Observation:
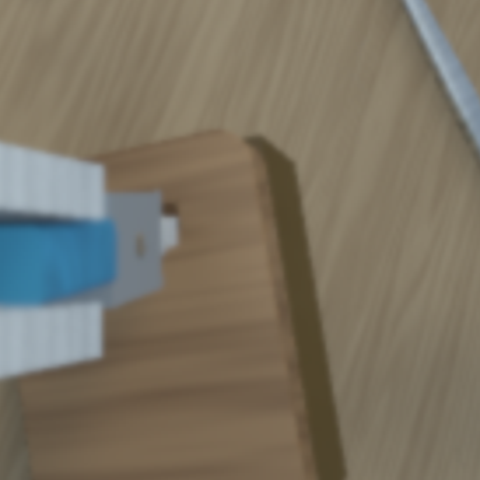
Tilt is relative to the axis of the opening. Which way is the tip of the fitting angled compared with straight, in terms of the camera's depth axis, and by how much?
Away from the camera, 2°
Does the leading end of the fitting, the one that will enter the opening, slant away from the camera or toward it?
away
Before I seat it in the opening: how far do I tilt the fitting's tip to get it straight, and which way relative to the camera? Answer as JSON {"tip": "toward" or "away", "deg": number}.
{"tip": "toward", "deg": 2}
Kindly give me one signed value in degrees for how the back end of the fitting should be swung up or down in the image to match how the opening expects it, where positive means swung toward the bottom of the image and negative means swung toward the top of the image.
-6°
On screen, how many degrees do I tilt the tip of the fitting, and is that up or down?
6°, down
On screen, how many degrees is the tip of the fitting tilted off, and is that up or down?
6°, up
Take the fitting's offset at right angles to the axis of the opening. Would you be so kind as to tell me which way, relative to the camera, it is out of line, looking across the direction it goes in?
Toward the camera
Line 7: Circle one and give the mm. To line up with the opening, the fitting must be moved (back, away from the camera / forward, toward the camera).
Back, away from the camera, 3.0 mm
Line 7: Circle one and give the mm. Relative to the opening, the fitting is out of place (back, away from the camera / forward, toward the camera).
Forward, toward the camera, 3.0 mm
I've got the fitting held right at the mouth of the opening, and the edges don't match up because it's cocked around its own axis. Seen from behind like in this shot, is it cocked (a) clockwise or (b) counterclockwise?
a
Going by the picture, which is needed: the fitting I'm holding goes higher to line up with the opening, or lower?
higher
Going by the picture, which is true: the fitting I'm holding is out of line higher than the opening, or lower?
lower
